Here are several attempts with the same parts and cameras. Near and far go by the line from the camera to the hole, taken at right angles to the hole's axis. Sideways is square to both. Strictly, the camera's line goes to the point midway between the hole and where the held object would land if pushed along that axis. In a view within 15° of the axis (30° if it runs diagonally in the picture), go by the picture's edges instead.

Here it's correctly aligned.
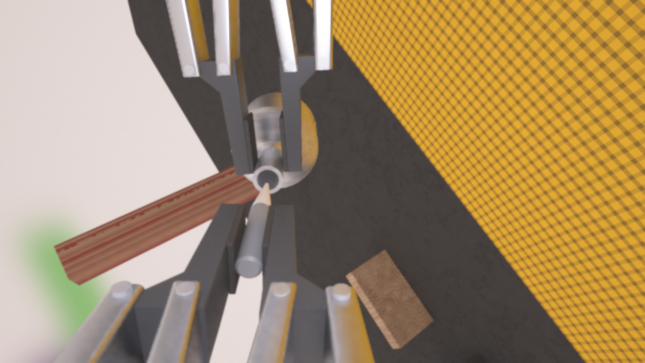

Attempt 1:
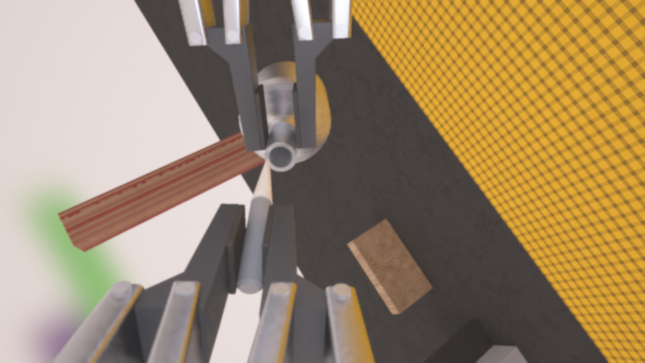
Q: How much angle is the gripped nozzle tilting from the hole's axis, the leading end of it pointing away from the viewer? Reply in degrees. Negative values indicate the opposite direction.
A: -15

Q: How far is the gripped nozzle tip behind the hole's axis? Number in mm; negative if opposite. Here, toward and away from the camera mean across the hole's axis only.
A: 1.6

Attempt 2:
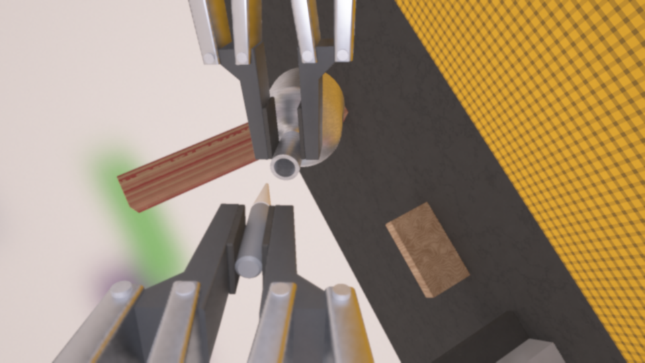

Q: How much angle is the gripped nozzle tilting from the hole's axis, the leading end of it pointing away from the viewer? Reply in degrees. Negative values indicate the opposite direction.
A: 11

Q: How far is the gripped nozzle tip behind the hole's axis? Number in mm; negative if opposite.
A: 4.3

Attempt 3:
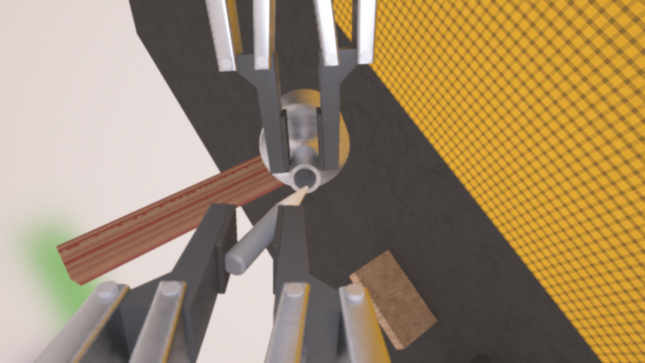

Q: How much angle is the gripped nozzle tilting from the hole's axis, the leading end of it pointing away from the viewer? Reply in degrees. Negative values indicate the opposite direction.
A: 0

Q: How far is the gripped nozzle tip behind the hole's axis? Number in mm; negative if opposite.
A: 4.1
